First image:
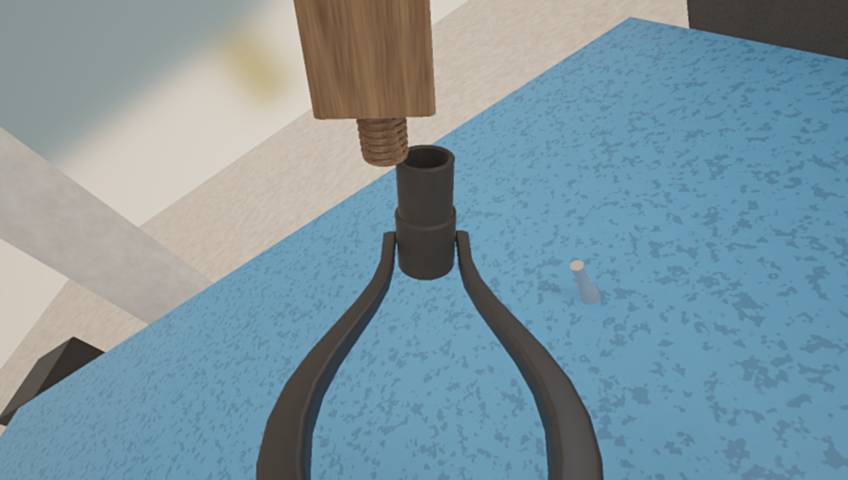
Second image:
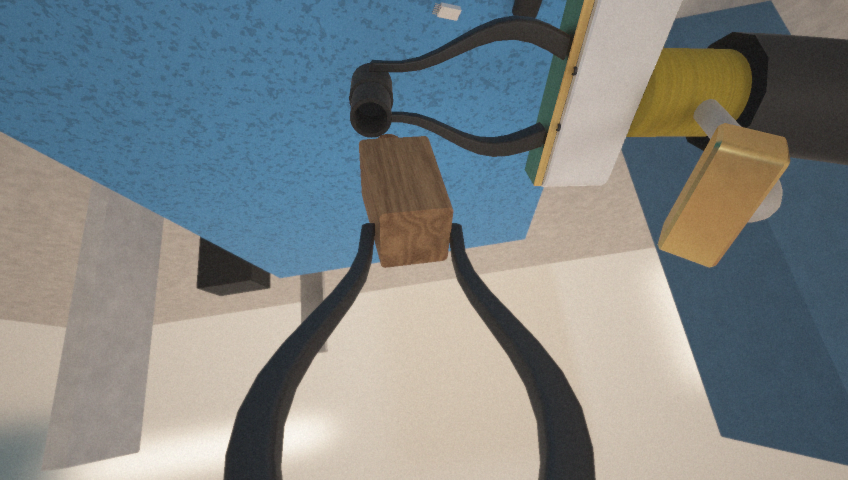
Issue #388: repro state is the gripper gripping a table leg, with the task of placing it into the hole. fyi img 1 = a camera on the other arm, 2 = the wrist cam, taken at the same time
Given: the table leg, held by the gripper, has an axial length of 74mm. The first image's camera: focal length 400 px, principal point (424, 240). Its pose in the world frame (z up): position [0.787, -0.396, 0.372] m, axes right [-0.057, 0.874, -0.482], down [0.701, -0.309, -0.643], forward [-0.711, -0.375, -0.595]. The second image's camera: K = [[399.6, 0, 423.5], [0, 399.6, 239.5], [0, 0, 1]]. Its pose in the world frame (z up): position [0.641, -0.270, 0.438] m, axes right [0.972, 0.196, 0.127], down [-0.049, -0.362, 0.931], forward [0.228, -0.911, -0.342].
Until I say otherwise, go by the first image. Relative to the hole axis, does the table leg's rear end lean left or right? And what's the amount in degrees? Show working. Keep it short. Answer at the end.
Tip at (385, 154)
30 mm back along its center line: (375, 62)
If it were straight, that would be at (377, 58)
The difference has a component of 1.9 px left
At about 3.54 px/mm, that's 1.9 / 3.54 = 0.5 mm
Its rear end leans asin(0.5 / 30) = 1° that way, so its tip points right
Final answer: 1° left

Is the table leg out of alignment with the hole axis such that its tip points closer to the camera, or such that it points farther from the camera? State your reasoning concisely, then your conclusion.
Tip at (385, 154)
30 mm back along its center line: (375, 62)
If it were straight, that would be at (377, 58)
The difference has a component of 3.5 px closer to the camera
At about 0.91 px/mm, that's 3.5 / 0.91 = 3.8 mm
Its rear end leans asin(3.8 / 30) = 7° that way, so its tip points farther from the camera
Final answer: Farther

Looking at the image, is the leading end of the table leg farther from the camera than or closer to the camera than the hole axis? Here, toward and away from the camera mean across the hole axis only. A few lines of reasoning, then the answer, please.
The first image: tip at (385, 154), hole at (424, 156)
The second image: tip at (387, 146), hole at (370, 118)
Let g be the gap along the axis, d the offset away from the first image's camera, and s the offset to the right in the first image
s ≈ -13.5 mm
In the first image it looks 0.9 mm out along the axis: 0.9 g + 0.44 d + 0.02 s = 0.9
In the second image it looks 9.1 mm across the axis (right is positive): -0.99 d - 0.11 s = 9.1
Solving: g = 5.1 mm, d = -7.7 mm
Final answer: Closer
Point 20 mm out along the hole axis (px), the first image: (424, 100)
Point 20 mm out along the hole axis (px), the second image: (370, 136)
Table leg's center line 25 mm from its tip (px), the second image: (395, 172)
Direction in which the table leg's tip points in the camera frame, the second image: [-0.22, -0.66, 0.72]
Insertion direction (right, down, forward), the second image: [-0.09, -0.66, 0.75]
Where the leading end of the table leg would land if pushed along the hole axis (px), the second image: (387, 142)
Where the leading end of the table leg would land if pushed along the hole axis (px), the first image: (386, 168)
